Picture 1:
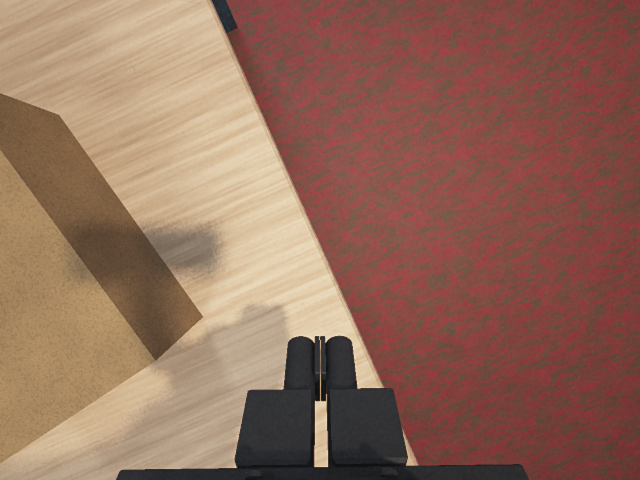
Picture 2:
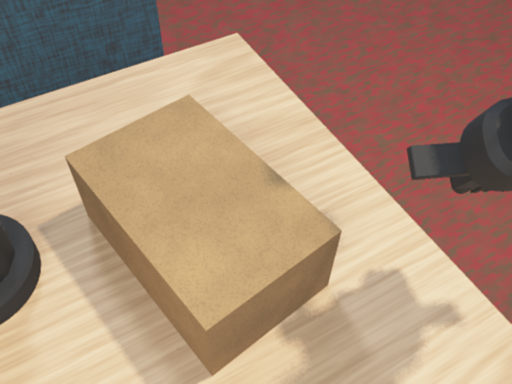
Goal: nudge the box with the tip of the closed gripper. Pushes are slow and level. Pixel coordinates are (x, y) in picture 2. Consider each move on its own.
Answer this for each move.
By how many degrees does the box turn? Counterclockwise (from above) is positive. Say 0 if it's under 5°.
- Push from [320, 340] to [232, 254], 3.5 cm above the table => 0
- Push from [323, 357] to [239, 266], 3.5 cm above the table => 0
